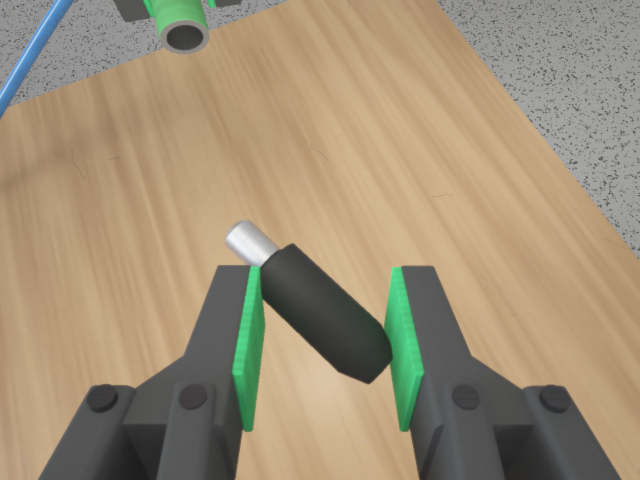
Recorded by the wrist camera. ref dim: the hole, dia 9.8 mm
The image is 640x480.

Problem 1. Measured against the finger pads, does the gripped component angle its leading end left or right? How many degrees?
left, 47°
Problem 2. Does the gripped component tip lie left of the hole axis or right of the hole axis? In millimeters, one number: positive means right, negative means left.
+0.9
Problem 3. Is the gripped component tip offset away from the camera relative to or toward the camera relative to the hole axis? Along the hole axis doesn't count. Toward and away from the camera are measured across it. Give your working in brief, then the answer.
Leading end at (234,229), hole at (185,38)
Gap along the axis ≈ 54.1 mm
Pushed straight in, it lands at (191,51)
Its miss has a component of 14.6 px away from the camera
Scale that way ≈ 2.51 px/mm
Offset = 14.6 / 2.51 = 5.8 mm
So: away
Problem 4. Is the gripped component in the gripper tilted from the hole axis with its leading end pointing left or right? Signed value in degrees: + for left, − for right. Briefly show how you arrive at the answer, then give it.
Leading end at (234,229)
50 mm back along its center line: (380,367)
If it were straight, that would be at (282,429)
The difference has a component of 108.9 px right
At about 4.21 px/mm, that's 108.9 / 4.21 = 25.9 mm
Its back end leans asin(25.9 / 50) = 31° that way, so its leading end points left
So: +31
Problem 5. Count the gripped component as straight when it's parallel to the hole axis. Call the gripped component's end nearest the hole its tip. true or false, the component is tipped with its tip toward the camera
false
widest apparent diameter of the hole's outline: 37 px
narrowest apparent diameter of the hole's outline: 25 px
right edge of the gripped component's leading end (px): (243,221)
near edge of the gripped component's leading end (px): (233,225)
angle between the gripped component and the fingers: 57°
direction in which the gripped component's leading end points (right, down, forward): [-0.73, -0.66, 0.16]
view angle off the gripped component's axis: 72°
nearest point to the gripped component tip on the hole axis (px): (229,223)
